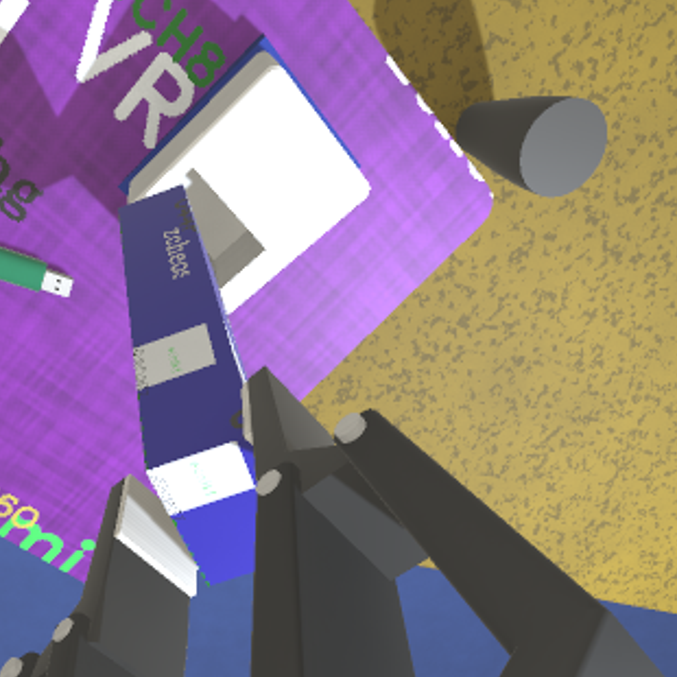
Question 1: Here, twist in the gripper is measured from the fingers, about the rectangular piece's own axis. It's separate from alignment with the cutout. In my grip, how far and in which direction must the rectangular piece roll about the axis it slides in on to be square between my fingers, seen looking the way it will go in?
23.9° counterclockwise
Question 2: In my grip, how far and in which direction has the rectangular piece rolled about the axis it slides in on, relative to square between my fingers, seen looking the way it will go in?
23.9° clockwise
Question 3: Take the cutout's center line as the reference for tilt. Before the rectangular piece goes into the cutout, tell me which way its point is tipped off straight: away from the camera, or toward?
Toward
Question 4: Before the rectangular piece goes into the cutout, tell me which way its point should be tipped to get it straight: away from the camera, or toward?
Away
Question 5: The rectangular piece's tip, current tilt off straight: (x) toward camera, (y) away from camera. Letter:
x
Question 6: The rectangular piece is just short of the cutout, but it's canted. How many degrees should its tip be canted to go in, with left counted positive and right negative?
-4.6°
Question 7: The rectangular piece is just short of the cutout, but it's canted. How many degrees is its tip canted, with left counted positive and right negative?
+4.6°
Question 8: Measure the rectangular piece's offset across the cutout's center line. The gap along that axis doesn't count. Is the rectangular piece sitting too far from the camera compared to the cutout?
No
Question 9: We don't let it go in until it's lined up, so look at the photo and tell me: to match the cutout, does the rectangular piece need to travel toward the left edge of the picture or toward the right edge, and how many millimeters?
Toward the right edge, 13.7 mm
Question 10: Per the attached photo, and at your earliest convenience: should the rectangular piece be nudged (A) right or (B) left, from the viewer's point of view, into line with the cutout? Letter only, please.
A
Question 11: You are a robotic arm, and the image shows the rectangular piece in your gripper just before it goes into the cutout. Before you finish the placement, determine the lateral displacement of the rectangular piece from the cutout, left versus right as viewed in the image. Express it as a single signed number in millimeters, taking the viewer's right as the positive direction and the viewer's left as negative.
-13.7 mm
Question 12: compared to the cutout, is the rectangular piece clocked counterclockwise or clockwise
clockwise
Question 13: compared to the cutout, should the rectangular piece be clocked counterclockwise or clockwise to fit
counterclockwise
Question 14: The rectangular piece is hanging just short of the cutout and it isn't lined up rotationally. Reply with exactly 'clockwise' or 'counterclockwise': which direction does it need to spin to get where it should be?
counterclockwise
